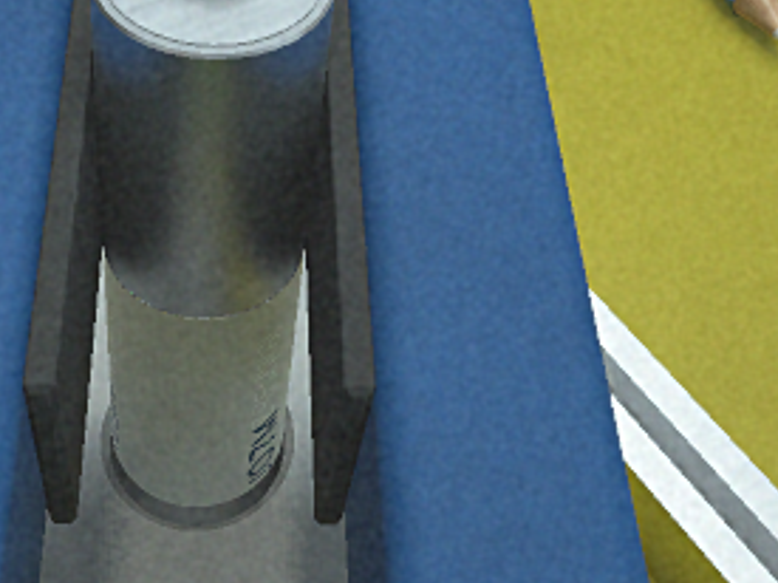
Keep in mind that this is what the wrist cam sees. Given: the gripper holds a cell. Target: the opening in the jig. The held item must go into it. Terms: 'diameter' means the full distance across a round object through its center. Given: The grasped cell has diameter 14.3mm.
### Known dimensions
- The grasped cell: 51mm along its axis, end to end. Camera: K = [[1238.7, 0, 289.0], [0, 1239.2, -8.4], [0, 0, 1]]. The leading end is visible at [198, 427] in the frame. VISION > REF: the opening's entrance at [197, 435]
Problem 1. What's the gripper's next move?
It's lined up and straight, so guide it straight in.

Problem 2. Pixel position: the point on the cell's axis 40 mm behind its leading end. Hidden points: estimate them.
[209, 90]

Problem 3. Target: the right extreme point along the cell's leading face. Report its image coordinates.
[282, 427]

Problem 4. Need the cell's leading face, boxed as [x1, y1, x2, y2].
[112, 353, 282, 508]

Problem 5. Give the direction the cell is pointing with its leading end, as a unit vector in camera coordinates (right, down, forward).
[-0.07, 0.76, 0.65]

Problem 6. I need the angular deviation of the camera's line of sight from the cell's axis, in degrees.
30 degrees

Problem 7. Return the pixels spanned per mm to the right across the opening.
11.8

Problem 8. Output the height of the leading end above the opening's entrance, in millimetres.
1.2 mm

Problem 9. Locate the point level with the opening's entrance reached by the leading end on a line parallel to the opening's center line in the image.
[197, 434]

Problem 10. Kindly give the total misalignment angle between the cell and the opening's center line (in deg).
0 degrees

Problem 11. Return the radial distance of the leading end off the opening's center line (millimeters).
0.1 mm
